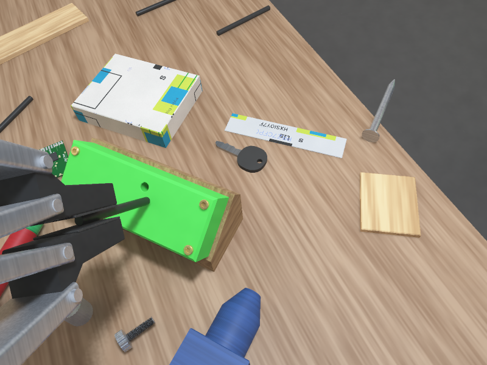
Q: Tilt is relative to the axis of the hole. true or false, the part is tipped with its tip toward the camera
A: false
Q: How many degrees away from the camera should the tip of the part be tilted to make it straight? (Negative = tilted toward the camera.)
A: -4°
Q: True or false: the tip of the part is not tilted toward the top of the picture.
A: False
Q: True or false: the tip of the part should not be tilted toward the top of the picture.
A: True
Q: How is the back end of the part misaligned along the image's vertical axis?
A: Tilted down
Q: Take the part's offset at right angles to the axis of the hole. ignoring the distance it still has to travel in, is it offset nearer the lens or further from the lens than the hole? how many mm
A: nearer the lens, 2.1 mm
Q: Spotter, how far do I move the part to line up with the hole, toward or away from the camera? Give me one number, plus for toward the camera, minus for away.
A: -2.1 mm
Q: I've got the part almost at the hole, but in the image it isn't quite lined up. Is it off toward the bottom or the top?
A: bottom
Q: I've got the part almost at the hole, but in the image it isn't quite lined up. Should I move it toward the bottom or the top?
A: top
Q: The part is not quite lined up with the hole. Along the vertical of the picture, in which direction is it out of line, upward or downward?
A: Downward
